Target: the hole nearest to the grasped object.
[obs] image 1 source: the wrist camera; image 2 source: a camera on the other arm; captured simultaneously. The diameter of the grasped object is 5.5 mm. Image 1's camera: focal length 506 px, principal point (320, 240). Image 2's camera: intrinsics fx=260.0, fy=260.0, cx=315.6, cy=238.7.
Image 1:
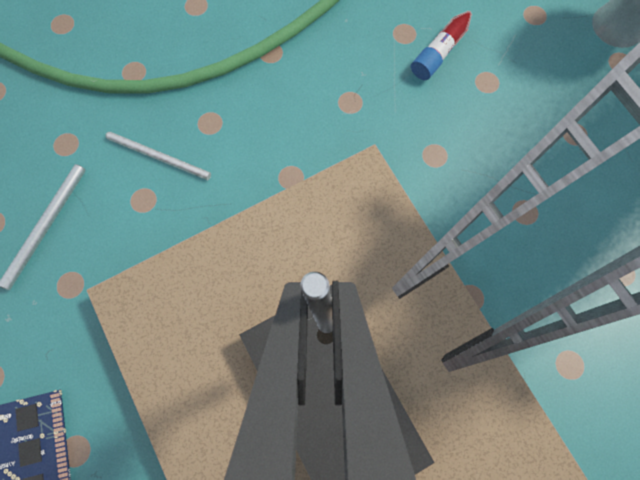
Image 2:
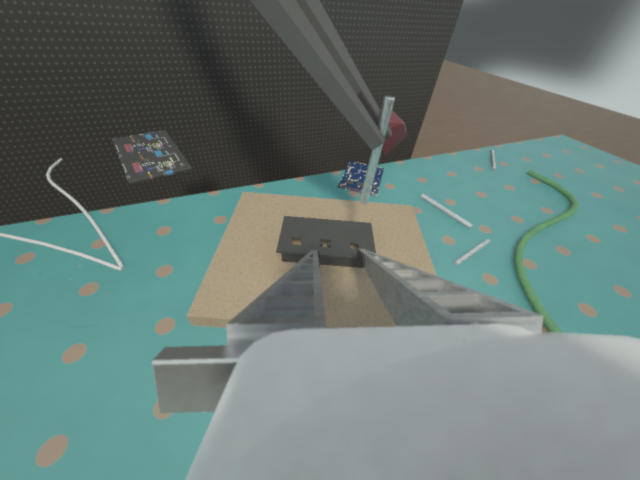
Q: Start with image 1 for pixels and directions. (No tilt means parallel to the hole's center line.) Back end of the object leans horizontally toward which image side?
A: Left

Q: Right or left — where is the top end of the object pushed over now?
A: It is pushed over to the left.

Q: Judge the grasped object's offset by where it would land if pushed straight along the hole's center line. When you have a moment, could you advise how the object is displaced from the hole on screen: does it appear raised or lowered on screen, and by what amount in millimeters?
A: Lowered, 0.7 mm

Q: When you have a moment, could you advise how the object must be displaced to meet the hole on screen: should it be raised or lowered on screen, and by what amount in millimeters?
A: Raised, 0.7 mm
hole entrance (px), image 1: (326, 334)
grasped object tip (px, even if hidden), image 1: (326, 324)
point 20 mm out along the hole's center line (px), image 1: (326, 329)
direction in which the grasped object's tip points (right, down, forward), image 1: [0.05, 0.28, 0.96]
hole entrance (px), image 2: (354, 245)
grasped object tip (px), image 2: (363, 202)
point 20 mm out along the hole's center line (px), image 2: (358, 226)
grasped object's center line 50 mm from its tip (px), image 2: (382, 126)
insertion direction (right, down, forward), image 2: [-0.06, 0.72, 0.69]
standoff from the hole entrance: 41.2 mm
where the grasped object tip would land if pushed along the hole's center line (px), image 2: (353, 245)
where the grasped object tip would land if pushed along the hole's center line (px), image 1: (325, 336)

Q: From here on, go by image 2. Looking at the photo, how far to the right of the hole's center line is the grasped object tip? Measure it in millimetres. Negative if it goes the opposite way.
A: -0.5
